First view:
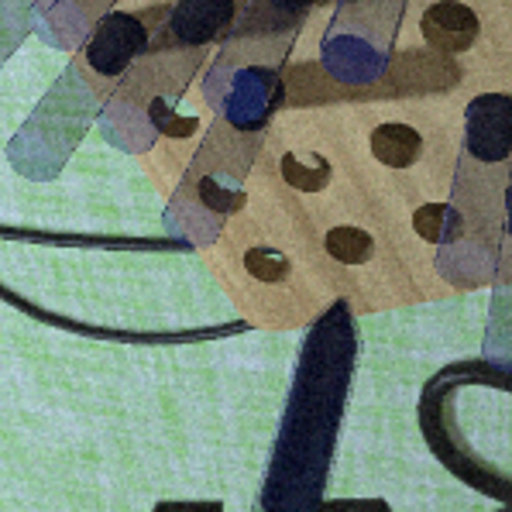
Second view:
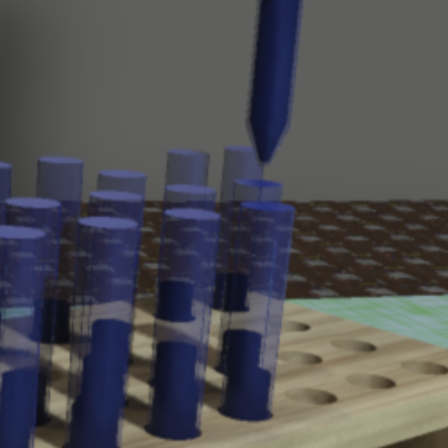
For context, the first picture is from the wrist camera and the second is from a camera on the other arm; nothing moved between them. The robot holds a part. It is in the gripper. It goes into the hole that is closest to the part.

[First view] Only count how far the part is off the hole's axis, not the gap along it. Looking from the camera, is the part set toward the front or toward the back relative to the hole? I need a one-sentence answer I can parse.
It is set toward the back.

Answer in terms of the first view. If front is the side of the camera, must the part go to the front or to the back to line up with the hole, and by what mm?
To the front, 2.6 mm.

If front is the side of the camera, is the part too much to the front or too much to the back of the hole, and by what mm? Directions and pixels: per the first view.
Too much to the back, 2.6 mm.

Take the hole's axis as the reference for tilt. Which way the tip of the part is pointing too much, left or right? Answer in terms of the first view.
It points too much to the left.

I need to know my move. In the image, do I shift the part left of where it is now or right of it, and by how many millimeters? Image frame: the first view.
Right of it, 1.1 mm

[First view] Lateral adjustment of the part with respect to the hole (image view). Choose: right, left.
Right
